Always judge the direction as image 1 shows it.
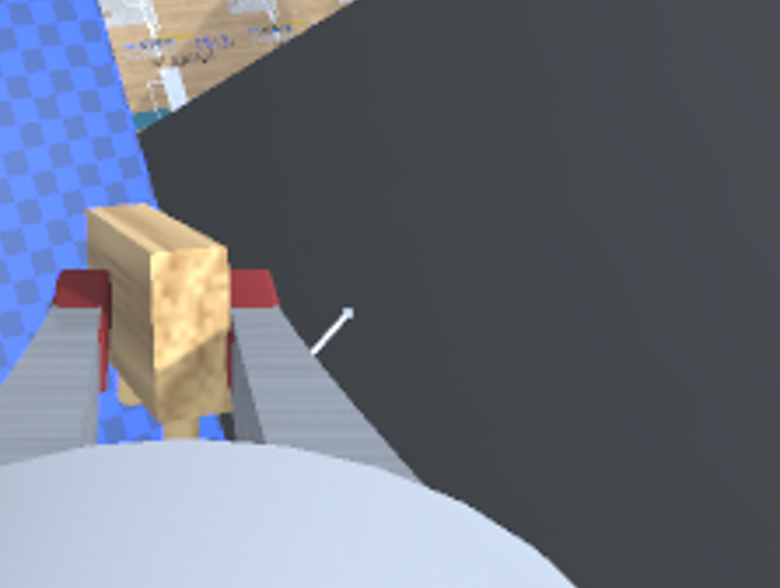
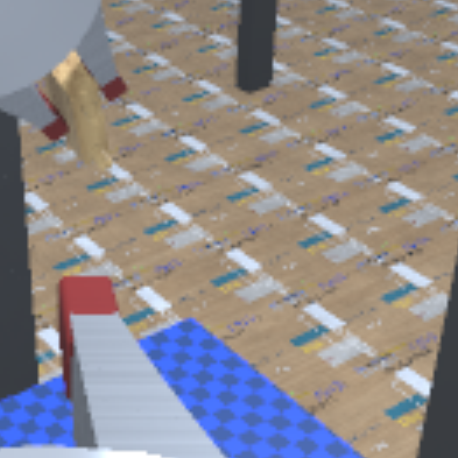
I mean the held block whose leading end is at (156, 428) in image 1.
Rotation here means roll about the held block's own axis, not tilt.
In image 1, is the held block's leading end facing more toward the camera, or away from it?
Away
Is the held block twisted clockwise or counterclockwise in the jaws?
Counterclockwise
